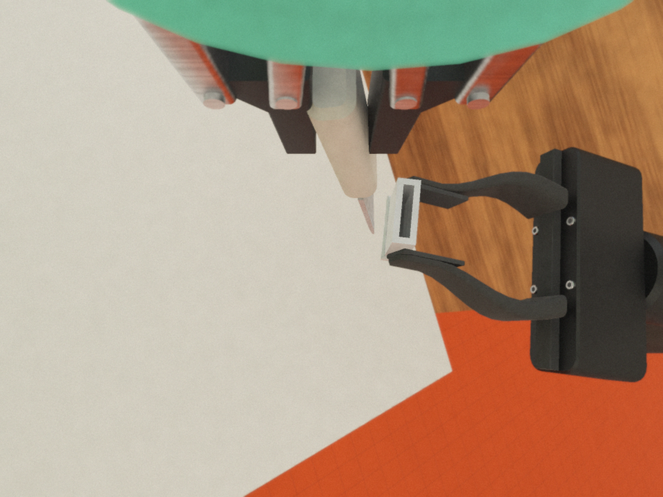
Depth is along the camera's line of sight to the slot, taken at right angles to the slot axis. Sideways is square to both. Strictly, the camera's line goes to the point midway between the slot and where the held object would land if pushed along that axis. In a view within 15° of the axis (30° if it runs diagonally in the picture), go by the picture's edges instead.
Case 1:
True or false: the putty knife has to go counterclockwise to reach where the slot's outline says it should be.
False.
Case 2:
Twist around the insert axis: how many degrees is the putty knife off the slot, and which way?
7°, counterclockwise
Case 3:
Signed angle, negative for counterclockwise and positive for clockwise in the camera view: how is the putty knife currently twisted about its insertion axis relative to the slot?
-7°
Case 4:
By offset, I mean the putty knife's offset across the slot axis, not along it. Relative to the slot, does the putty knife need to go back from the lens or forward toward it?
Back from the lens, 7.1 mm.
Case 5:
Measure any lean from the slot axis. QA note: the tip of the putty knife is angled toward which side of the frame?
Right
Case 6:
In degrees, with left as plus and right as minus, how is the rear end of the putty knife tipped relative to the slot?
+10°
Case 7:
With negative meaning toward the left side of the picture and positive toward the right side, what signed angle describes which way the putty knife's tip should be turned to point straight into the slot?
-10°
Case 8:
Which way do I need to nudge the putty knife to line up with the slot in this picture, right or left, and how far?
Right, 13.8 mm
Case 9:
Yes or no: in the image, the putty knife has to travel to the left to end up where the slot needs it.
No
